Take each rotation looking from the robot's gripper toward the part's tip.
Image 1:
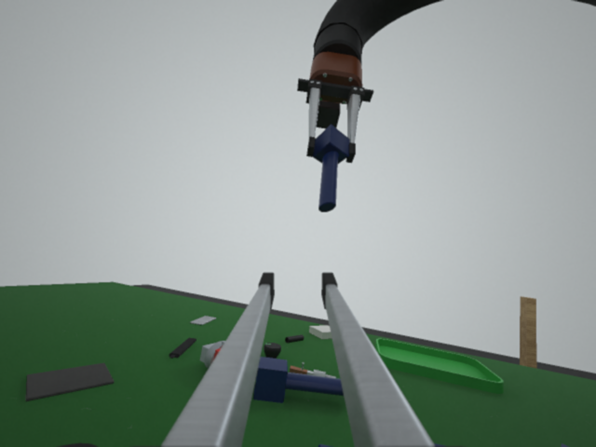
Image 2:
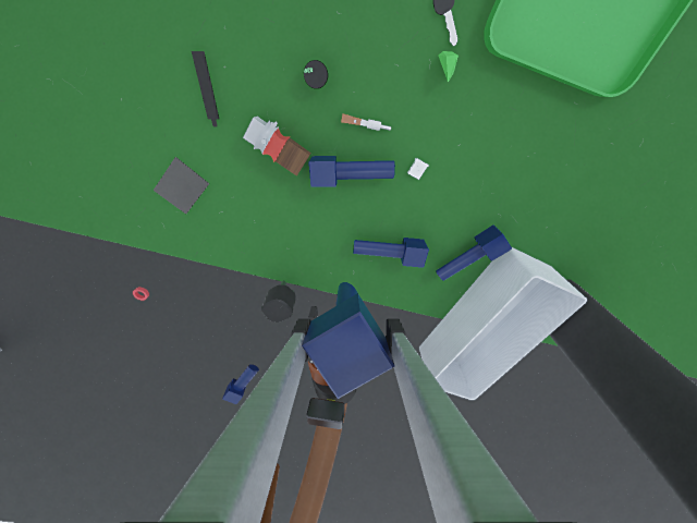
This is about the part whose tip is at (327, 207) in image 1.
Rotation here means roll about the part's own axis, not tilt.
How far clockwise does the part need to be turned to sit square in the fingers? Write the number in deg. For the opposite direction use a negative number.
32

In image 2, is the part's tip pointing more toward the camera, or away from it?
Away
